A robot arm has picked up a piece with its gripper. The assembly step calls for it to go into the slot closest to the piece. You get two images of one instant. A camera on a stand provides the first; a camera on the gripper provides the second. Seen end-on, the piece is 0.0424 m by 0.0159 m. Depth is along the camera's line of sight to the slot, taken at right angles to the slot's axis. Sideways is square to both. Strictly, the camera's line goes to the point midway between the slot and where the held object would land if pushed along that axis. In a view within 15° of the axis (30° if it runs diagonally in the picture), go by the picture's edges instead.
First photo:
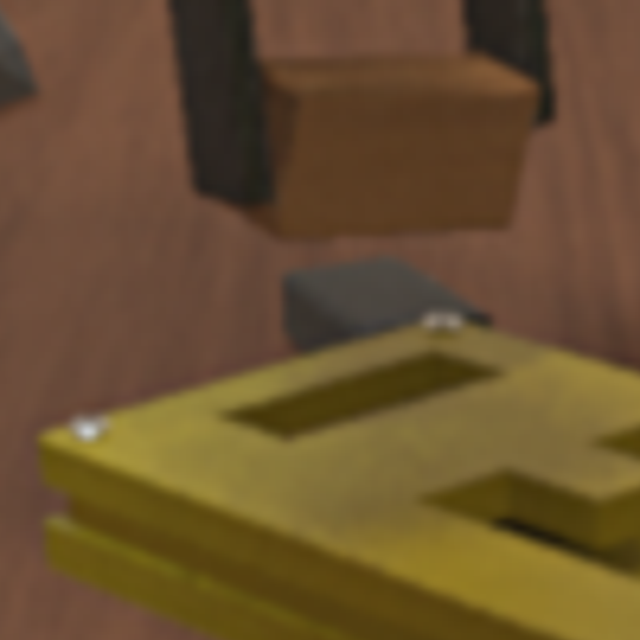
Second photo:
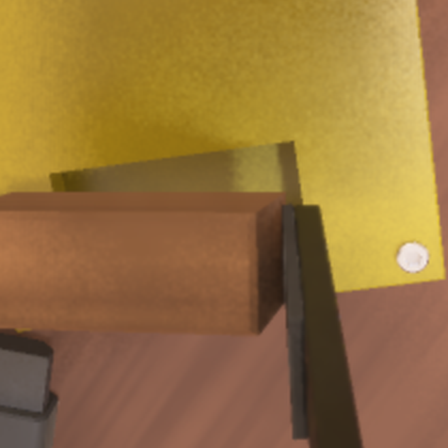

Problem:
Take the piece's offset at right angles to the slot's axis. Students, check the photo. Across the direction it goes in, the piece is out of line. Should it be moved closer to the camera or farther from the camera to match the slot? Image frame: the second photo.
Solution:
Farther
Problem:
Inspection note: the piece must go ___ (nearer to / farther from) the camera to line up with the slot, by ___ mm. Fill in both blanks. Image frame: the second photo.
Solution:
Farther from, 1.4 mm
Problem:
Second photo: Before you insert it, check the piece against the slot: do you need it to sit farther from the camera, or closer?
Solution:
Farther
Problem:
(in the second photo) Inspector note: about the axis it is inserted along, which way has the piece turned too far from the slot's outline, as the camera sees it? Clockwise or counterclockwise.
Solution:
clockwise
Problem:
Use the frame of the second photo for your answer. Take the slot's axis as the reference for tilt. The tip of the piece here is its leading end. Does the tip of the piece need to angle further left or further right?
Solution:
Further left
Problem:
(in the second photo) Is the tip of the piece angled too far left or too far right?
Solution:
Too far right
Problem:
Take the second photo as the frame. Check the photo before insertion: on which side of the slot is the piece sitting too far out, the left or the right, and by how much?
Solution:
The left, 1.2 mm
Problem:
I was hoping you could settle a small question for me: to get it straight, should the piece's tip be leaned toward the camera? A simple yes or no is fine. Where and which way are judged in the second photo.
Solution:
Yes
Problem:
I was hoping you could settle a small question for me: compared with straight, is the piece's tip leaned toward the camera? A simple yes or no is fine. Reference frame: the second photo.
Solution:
No
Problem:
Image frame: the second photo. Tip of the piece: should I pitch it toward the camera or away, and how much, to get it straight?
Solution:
Toward, 3°
